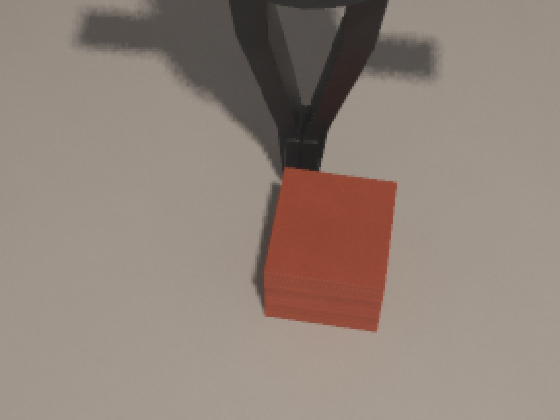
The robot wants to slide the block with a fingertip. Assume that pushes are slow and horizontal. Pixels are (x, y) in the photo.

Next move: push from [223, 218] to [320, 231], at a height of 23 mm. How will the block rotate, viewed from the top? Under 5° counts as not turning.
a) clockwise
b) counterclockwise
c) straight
c
